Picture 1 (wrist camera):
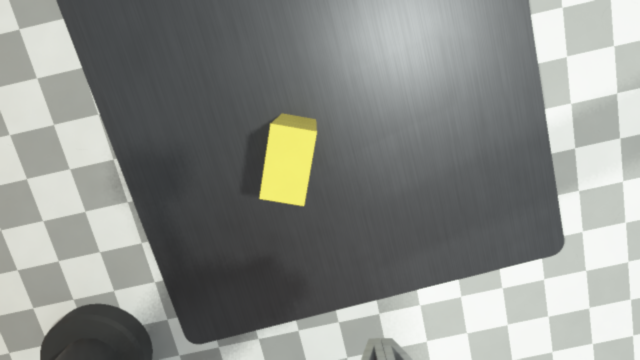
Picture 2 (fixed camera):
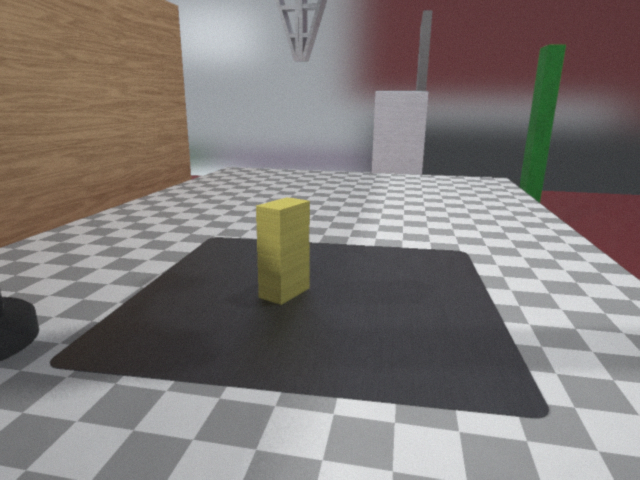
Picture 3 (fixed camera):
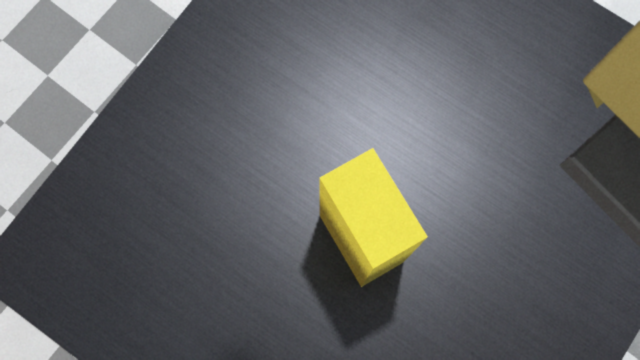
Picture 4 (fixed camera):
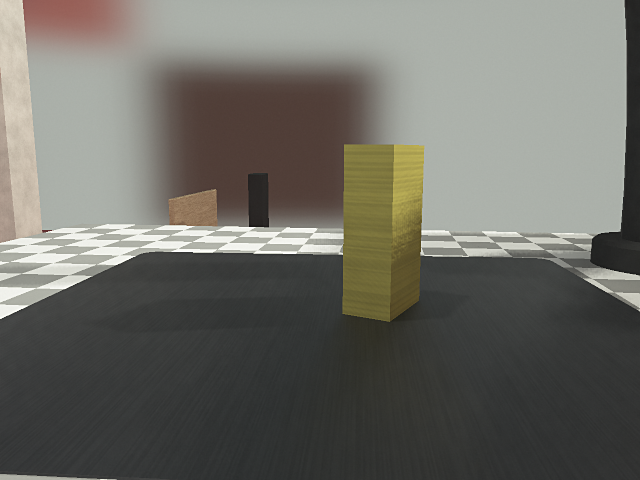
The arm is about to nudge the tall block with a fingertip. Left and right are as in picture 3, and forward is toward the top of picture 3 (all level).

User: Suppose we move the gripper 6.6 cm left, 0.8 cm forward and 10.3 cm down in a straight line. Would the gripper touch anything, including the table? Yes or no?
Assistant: No
